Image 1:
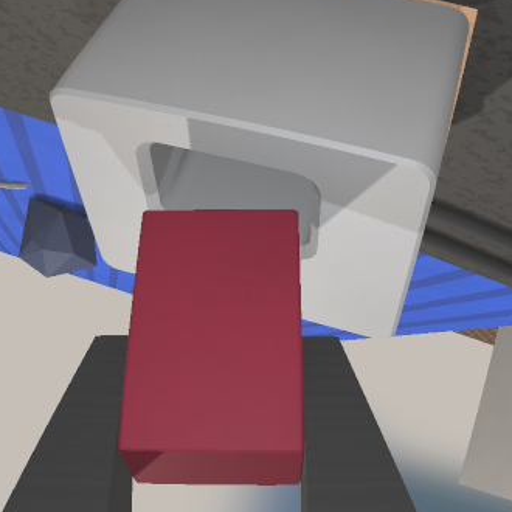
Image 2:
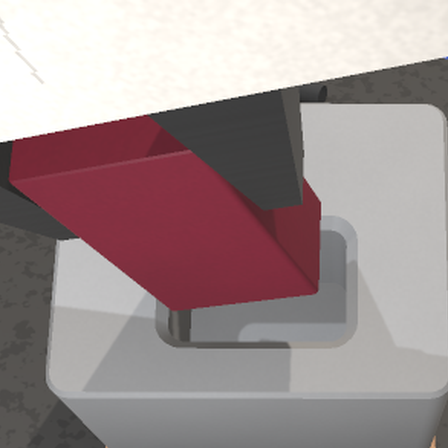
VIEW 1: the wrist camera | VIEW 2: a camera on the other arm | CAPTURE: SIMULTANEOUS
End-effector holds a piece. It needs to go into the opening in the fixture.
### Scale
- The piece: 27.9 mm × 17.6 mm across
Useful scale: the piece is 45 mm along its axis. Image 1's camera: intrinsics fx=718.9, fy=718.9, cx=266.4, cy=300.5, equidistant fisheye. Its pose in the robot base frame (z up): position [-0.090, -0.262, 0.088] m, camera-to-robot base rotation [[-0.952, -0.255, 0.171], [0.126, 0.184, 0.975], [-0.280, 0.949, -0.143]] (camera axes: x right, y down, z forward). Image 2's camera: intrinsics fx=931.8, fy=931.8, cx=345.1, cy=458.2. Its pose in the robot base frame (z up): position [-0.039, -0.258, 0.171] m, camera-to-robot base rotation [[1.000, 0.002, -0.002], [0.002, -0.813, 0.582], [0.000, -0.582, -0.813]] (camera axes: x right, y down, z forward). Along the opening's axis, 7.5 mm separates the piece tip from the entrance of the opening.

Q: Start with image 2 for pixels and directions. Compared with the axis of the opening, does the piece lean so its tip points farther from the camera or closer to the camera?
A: closer
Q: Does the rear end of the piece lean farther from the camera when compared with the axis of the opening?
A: yes
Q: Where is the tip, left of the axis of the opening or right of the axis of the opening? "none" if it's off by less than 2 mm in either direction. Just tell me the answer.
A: none
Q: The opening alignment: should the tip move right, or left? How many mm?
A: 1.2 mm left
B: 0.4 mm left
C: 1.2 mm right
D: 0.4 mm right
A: C
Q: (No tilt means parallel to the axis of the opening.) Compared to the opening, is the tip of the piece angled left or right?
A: Right.
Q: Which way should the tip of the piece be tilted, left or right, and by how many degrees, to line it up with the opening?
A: Left, 17 degrees
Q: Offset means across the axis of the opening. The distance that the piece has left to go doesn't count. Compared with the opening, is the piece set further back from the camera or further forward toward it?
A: Further back
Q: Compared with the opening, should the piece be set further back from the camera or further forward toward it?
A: Further forward
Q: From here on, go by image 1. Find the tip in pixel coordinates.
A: (222, 237)
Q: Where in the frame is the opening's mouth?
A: (227, 203)
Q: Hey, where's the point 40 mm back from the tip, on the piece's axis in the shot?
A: (214, 441)
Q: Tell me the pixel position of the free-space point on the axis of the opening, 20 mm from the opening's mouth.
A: (190, 286)
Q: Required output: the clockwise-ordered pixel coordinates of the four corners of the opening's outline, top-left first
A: (142, 146), (311, 184), (307, 256), (158, 219)
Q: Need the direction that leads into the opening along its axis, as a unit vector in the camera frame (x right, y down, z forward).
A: [0.31, -0.81, 0.49]
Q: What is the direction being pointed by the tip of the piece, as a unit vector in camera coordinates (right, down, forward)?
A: [0.00, -0.86, 0.52]
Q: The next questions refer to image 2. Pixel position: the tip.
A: (244, 256)
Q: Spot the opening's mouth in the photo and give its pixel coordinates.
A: (257, 280)
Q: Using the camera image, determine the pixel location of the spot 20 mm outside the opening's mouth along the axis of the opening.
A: (245, 227)
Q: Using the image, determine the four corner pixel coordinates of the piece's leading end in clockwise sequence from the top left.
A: (176, 221), (321, 199), (319, 294), (170, 312)
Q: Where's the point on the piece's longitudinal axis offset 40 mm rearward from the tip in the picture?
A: (123, 127)
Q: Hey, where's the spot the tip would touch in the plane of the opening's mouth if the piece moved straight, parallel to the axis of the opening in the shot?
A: (249, 275)
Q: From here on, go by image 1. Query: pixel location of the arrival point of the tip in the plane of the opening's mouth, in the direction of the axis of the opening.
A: (235, 208)
